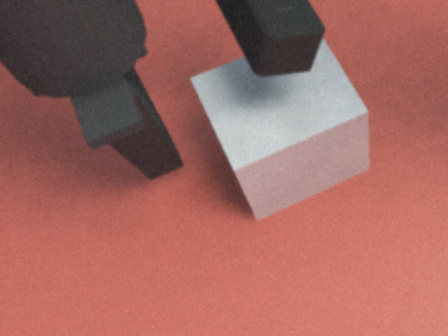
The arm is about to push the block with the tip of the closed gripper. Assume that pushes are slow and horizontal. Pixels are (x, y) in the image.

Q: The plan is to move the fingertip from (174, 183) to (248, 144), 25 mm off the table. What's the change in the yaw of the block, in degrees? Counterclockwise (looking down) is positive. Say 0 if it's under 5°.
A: 0
